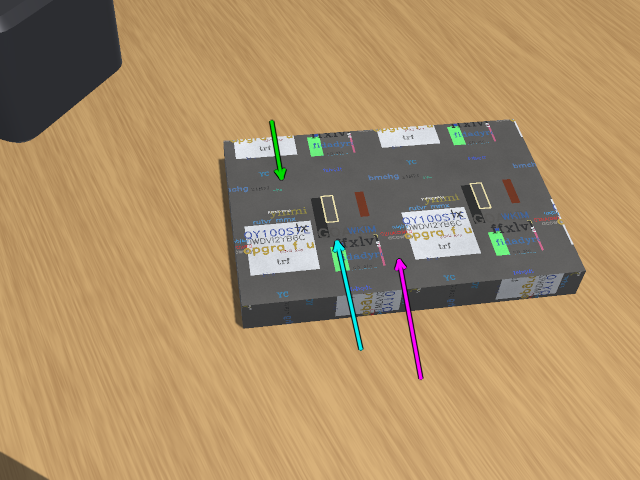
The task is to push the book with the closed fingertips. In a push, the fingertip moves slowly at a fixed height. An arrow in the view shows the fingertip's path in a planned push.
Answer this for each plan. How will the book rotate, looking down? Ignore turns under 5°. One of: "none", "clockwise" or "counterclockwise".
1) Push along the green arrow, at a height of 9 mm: counterclockwise
